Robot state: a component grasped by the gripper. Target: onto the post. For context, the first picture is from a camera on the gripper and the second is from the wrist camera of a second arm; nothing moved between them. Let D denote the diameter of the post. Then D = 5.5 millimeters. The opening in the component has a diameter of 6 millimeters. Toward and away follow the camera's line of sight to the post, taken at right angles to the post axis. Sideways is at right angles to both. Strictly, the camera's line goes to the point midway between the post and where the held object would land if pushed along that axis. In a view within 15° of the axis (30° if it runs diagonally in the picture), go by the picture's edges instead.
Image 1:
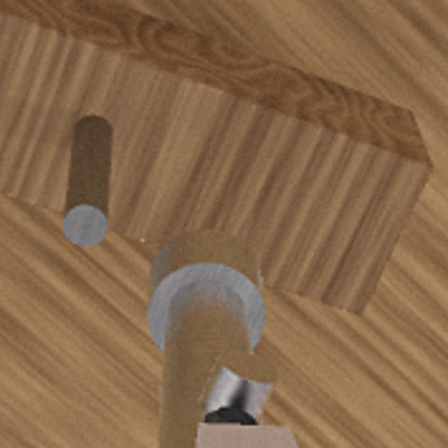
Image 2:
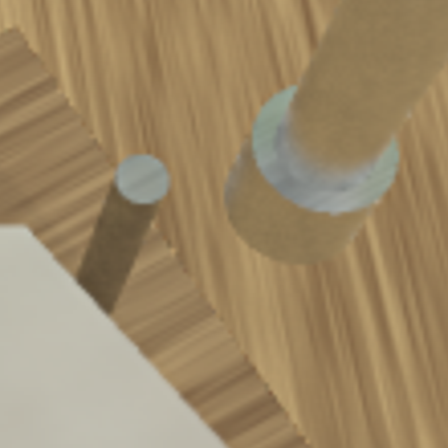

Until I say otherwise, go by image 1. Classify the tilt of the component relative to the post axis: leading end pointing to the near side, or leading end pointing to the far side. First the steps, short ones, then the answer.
Leading end at (204, 280)
30 mm back along its center line: (209, 397)
If it were straight, that would be at (213, 410)
The difference has a component of 12.1 px to the near side
At about 8.67 px/mm, that's 12.1 / 8.67 = 1.4 mm
Its rear end leans asin(1.4 / 30) = 3° that way, so its leading end points to the far side
Answer: Far side
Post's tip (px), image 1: (85, 225)
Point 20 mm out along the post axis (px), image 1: (79, 298)
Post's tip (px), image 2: (142, 178)
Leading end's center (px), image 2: (292, 203)
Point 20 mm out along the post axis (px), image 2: (183, 80)
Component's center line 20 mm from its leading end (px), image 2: (359, 88)
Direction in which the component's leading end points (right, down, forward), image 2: [-0.07, 0.37, 0.92]
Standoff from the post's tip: 14.2 mm
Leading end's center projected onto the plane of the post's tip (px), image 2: (254, 265)
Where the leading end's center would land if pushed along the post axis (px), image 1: (201, 230)
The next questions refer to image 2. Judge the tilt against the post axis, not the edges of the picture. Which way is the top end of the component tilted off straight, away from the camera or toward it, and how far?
Away from the camera, 3 degrees
